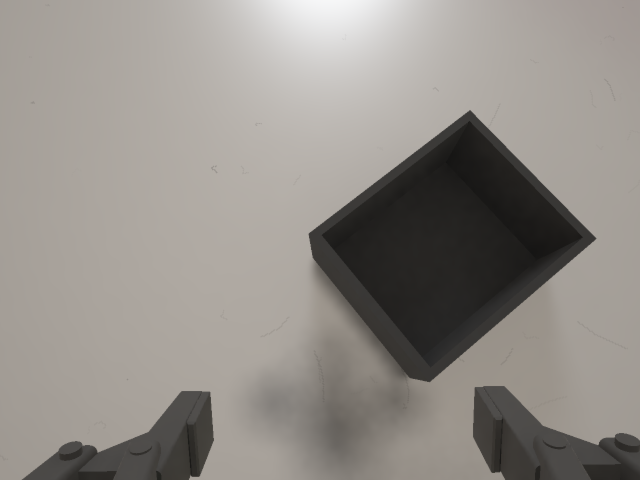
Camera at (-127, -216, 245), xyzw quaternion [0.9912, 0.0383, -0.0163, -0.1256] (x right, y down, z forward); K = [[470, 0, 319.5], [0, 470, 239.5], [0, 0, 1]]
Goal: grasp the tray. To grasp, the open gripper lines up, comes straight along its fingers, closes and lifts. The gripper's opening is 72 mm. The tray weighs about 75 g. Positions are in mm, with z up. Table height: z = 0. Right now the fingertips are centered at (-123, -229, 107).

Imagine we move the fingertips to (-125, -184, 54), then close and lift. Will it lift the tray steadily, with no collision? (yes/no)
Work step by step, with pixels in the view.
Open fingertips: (253, 285) and (428, 281)
Their height above the table: 54 mm
Way in: clear.
Between the pads: nothing. They close 2 mm short of it.
Answer: no
